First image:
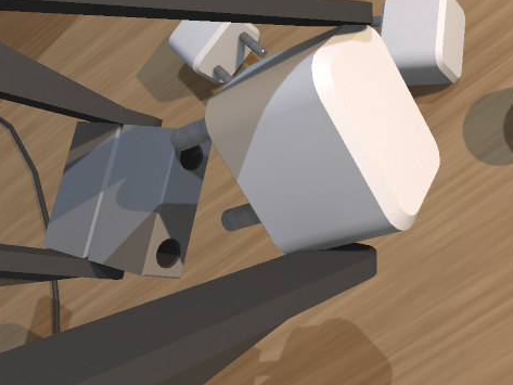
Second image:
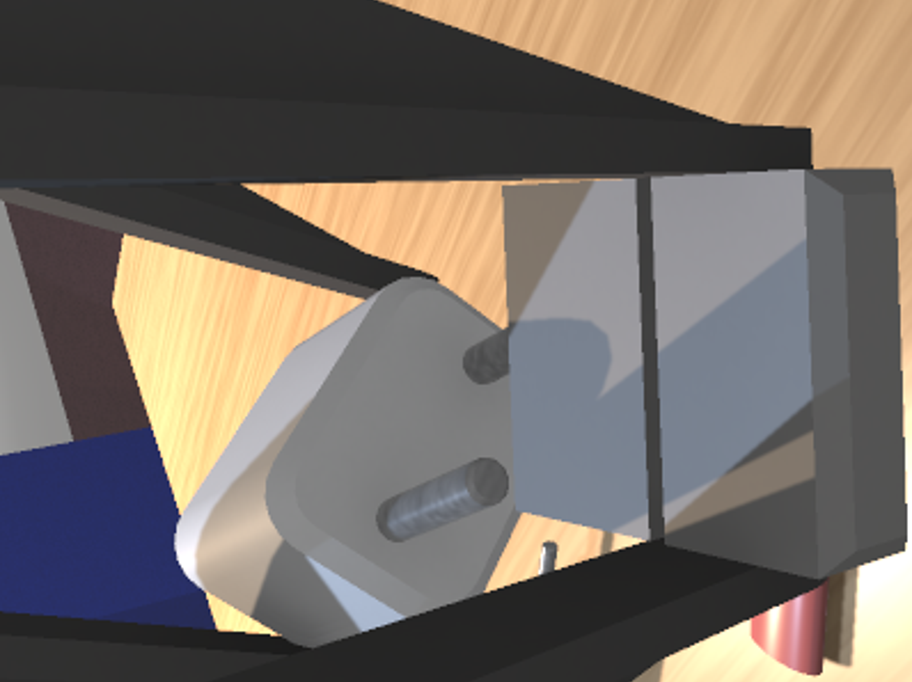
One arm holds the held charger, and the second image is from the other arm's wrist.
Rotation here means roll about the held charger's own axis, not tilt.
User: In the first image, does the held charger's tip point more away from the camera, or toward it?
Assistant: away

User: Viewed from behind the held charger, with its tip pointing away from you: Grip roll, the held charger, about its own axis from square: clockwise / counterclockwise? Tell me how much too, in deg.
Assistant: counterclockwise, 23°
